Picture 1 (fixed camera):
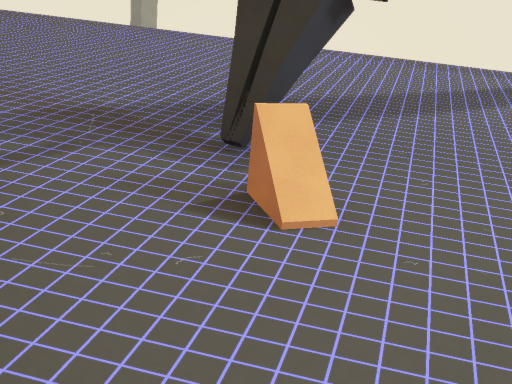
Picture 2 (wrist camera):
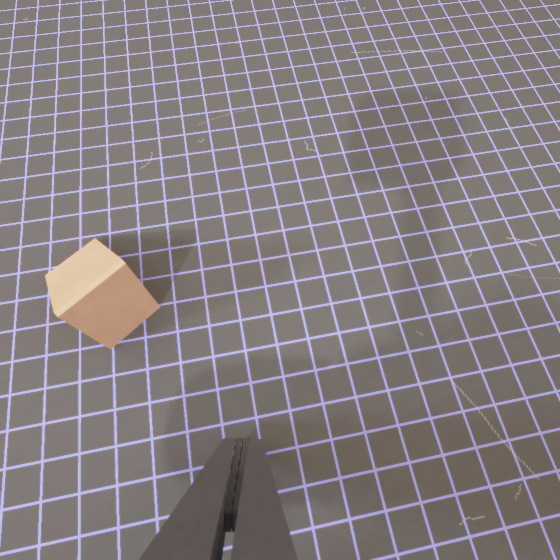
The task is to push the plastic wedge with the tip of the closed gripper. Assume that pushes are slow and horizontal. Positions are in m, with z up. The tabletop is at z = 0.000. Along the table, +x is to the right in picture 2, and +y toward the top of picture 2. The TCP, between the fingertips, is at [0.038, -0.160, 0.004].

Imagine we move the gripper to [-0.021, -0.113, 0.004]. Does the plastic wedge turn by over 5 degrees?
Yes.
